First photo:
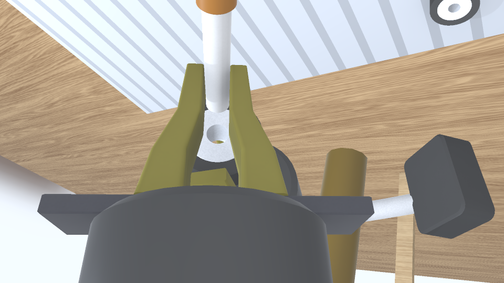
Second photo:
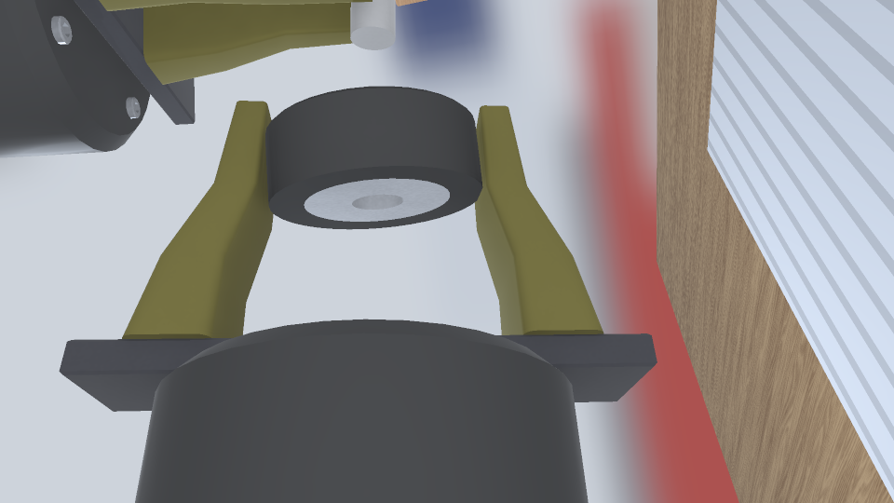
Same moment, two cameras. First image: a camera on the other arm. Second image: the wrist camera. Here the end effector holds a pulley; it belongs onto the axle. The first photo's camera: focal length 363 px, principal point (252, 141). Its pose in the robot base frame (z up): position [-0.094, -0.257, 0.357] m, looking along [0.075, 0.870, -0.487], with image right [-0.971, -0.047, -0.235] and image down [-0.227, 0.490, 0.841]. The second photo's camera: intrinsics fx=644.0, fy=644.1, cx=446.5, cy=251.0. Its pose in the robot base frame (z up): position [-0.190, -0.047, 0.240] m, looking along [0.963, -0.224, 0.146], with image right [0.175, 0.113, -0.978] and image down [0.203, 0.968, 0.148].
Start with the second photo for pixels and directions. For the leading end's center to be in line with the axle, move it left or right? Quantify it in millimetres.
0 mm
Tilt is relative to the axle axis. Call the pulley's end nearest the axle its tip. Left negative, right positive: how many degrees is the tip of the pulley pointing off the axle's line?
-5°
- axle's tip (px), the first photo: (217, 103)
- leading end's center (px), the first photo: (217, 133)
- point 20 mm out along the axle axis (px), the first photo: (218, 131)
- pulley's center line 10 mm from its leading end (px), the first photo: (218, 144)
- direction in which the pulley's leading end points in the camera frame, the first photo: [0.07, -0.50, -0.87]
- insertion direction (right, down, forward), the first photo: [0.07, -0.57, -0.82]
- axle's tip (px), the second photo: (372, 38)
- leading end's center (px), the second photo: (372, 132)
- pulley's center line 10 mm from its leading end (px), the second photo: (375, 176)
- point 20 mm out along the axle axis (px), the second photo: (372, 122)
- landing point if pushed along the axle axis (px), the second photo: (372, 39)
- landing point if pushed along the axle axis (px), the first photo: (217, 104)
